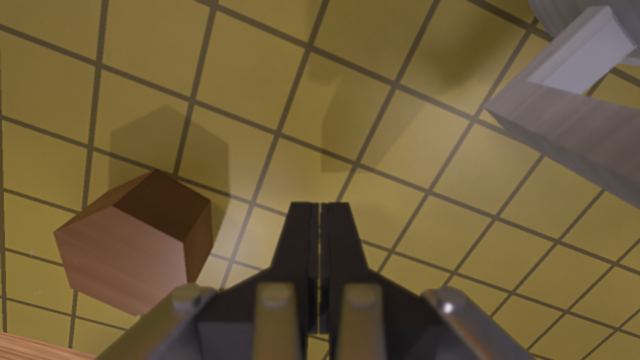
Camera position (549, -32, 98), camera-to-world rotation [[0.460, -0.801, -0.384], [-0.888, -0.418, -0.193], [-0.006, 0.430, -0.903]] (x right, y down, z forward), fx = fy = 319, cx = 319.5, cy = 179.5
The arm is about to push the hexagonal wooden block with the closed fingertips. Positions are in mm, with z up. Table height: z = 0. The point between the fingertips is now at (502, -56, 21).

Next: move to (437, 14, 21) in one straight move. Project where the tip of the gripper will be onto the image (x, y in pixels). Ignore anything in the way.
(40, 292)

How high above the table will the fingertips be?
21 mm

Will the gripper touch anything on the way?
Yes.

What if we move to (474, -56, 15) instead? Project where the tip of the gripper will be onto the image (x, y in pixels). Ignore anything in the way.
(281, 280)

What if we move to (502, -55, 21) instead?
(318, 226)
